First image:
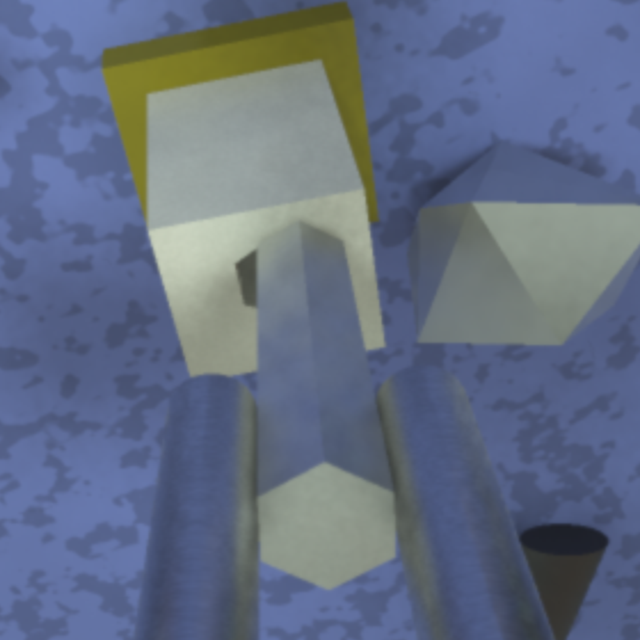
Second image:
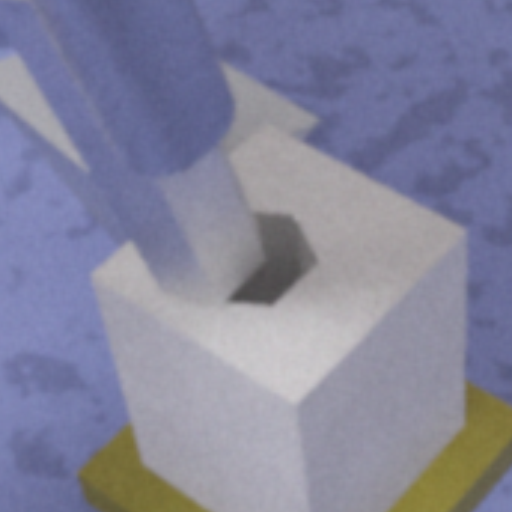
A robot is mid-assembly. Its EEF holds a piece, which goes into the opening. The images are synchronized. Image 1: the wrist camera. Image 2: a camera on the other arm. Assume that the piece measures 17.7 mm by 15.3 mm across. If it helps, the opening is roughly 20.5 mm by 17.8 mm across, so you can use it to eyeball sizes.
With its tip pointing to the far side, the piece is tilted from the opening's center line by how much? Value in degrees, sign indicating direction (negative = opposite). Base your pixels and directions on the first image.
14
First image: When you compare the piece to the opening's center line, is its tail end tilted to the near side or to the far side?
near side
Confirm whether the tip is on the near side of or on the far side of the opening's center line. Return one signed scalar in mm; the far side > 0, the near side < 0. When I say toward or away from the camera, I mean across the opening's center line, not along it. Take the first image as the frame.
-5
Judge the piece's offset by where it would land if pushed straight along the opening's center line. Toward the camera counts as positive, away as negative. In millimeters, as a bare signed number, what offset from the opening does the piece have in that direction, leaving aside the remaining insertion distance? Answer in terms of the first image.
5
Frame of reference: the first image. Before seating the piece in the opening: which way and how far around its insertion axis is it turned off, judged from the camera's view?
clockwise 7°
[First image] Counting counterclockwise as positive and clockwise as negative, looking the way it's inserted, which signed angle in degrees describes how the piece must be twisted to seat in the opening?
7°
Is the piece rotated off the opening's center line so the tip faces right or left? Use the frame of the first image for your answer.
right
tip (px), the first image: (301, 265)
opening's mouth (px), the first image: (286, 275)
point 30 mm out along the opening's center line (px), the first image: (310, 398)
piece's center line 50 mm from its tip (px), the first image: (317, 436)
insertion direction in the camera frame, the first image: [-0.07, -0.53, 0.85]
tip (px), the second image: (207, 250)
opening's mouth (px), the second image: (249, 256)
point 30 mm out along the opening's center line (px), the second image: (225, 101)
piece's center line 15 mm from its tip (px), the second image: (180, 197)
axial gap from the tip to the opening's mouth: 4 mm
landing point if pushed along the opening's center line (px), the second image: (211, 268)
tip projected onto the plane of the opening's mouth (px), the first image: (298, 252)
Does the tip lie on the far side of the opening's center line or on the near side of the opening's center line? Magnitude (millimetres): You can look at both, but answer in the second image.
near side, 1 mm
